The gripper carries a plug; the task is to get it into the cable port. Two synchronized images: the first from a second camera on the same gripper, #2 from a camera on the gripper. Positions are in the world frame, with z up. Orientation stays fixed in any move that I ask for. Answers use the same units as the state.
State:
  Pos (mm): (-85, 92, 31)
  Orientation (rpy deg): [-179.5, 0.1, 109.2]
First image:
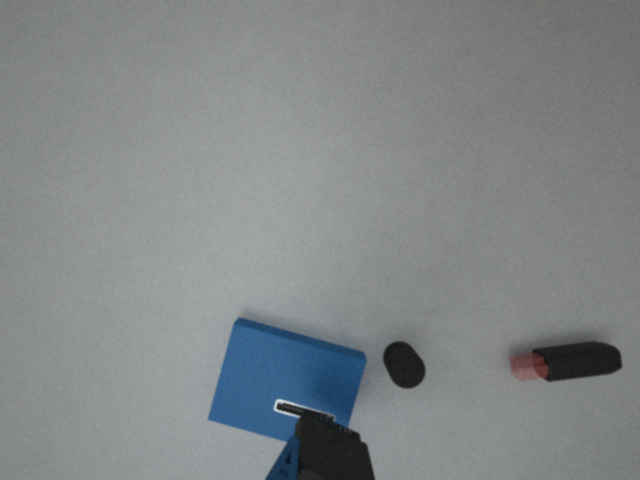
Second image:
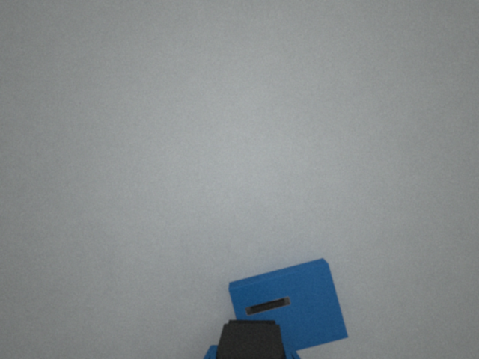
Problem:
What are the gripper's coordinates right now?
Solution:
(-85, 92, 31)
